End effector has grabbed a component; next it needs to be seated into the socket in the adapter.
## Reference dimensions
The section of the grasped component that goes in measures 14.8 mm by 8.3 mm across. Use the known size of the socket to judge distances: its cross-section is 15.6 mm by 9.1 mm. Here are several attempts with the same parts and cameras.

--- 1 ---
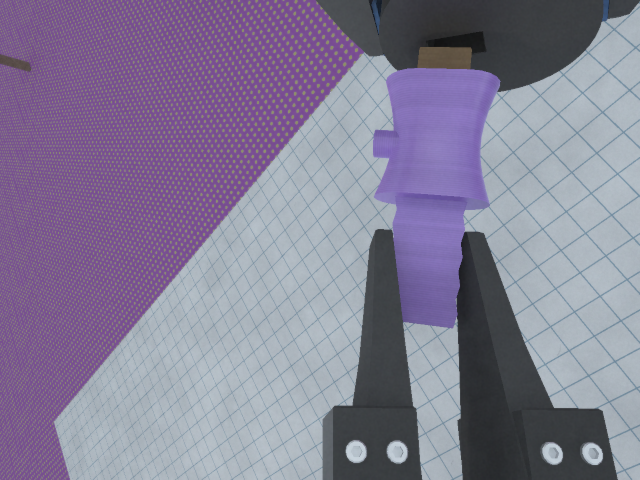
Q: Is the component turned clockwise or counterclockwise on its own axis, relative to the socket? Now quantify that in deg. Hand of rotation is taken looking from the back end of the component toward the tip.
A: Clockwise, 14.8°
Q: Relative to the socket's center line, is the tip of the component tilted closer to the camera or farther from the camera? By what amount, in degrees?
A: Closer, 8.7°
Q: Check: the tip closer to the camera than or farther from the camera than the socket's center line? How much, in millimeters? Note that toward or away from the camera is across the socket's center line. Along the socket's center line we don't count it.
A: Farther, 1 mm
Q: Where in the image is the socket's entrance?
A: (456, 46)
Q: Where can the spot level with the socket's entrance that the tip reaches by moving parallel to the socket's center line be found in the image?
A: (444, 49)
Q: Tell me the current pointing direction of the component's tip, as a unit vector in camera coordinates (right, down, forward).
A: [0.12, -0.99, 0.09]

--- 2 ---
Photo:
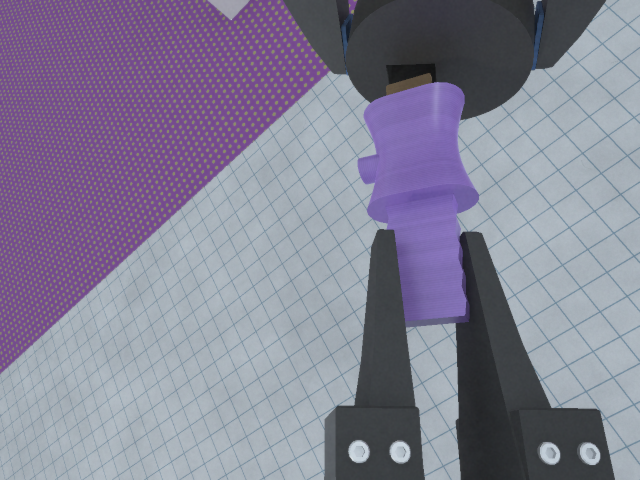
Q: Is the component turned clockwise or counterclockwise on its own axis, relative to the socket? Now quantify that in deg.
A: Counterclockwise, 10.7°
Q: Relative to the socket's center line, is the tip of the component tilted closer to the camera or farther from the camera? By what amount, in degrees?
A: Farther, 2.6°
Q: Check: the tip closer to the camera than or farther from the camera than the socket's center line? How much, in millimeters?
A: Farther, 2 mm
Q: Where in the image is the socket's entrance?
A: (411, 74)
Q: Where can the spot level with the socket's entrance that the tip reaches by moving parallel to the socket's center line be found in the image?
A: (412, 78)
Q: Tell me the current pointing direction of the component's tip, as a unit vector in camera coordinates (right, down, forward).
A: [0.01, -0.91, 0.40]

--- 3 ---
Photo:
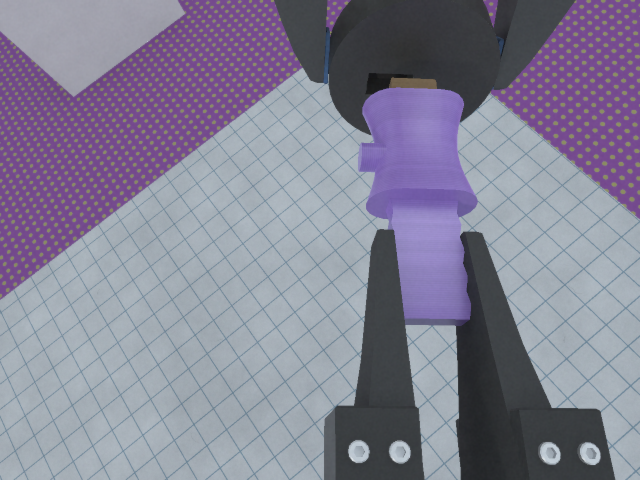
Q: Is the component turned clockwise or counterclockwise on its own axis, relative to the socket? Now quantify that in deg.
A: 0.0°
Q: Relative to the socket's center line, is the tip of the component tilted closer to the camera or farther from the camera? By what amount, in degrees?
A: Closer, 8.7°
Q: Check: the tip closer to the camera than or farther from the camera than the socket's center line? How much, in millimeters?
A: Closer, 4 mm
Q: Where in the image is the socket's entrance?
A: (389, 85)
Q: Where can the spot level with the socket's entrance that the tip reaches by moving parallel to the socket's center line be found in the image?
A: (408, 71)
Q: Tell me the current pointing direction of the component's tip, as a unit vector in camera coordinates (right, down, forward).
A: [0.01, -0.91, 0.40]

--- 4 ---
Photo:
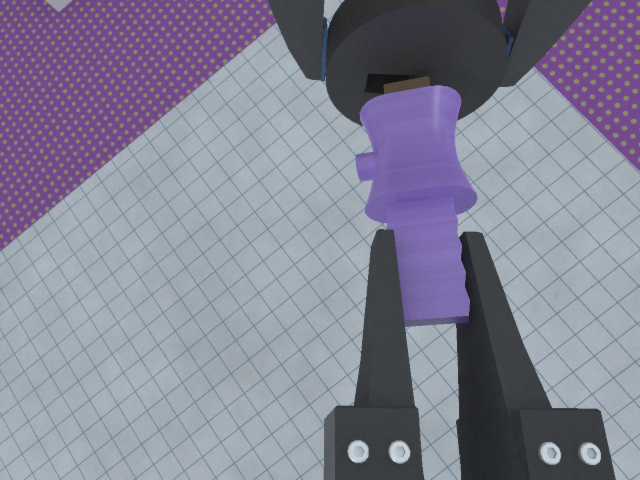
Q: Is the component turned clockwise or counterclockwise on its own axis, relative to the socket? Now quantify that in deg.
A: Counterclockwise, 17.1°
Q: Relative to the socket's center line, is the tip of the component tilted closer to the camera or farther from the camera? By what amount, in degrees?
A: Farther, 1.3°
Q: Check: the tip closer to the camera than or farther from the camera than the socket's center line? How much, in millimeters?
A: Farther, 2 mm
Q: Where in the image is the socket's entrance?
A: (389, 84)
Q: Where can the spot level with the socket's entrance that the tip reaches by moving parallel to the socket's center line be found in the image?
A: (406, 86)
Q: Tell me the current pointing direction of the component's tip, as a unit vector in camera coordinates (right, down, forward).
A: [-0.01, -0.91, 0.42]

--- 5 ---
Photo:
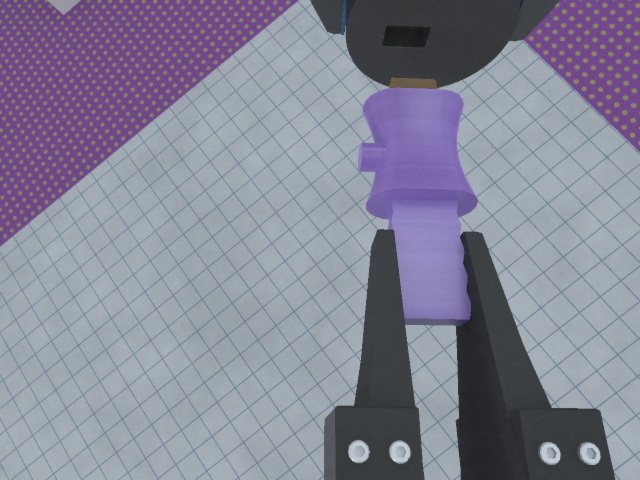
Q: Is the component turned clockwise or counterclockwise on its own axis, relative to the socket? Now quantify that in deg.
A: 0.0°
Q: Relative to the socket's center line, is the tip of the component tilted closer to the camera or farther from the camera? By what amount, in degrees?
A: 0.0°
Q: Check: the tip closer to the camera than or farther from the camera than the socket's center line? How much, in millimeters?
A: 0 mm
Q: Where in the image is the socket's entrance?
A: (406, 37)
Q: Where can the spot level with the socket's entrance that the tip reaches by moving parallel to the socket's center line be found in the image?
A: (406, 37)
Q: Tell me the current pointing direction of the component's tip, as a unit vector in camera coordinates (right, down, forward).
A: [0.01, -0.91, 0.40]

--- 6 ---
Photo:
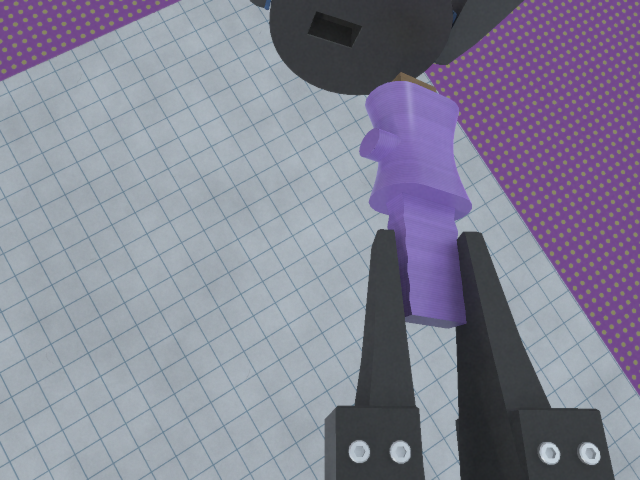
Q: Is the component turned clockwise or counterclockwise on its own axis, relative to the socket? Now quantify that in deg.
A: Clockwise, 9.6°
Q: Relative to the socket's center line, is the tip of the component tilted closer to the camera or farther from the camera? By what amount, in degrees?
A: Closer, 1.9°
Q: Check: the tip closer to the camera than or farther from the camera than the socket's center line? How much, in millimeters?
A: Farther, 14 mm
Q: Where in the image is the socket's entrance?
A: (334, 30)
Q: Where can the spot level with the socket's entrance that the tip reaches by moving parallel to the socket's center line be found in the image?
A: (409, 60)
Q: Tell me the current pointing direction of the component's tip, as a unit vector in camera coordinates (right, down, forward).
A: [0.01, -0.91, 0.40]

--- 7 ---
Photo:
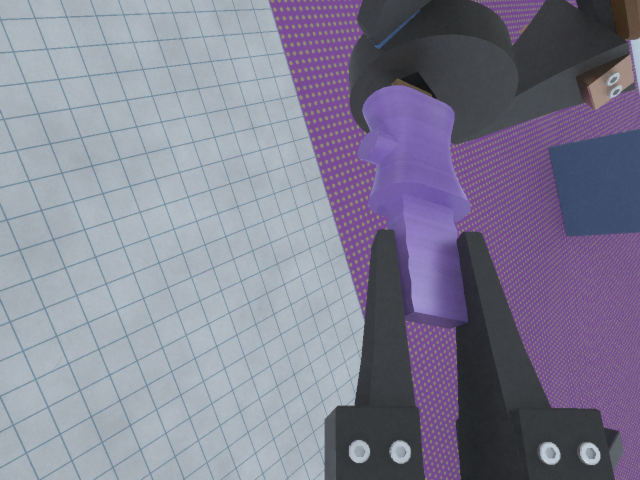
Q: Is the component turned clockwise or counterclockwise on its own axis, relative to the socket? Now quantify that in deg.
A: Counterclockwise, 25.0°
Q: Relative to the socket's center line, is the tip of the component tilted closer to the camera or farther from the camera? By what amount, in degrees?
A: Farther, 3.0°
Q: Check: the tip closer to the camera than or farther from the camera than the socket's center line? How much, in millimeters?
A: Closer, 4 mm
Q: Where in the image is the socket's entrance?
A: (415, 90)
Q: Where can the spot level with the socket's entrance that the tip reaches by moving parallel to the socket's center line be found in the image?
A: (405, 83)
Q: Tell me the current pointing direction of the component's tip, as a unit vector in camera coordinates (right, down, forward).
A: [0.00, -0.89, 0.45]
